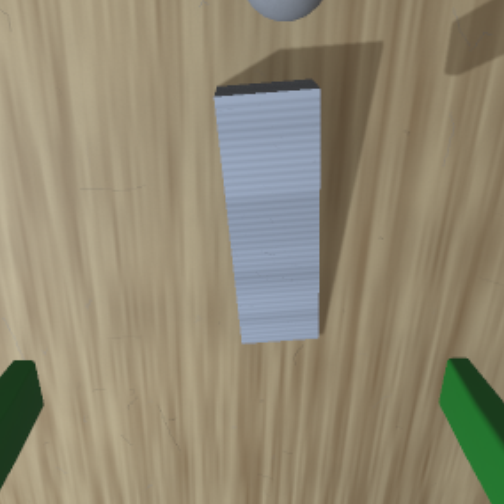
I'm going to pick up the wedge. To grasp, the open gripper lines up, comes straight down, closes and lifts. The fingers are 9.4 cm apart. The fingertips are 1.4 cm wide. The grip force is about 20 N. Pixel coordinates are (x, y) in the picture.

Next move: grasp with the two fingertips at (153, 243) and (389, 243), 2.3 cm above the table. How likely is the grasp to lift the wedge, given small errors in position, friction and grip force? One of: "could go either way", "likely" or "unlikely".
unlikely
